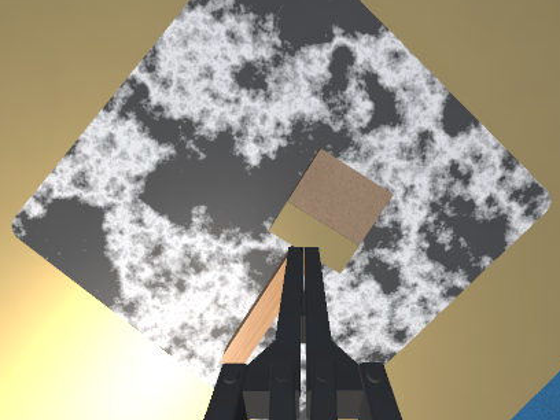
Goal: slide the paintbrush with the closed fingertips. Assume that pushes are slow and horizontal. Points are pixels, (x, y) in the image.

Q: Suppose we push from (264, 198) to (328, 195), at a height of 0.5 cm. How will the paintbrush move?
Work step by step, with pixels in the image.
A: In the image, it goes mostly right.
The center of mass is at (307, 245).
The push's line passes above the center of mass.
Pushing right, above the center of mass, turns it clockwise.
Answer: It slides, and turns clockwise by about 20° (seen from above).
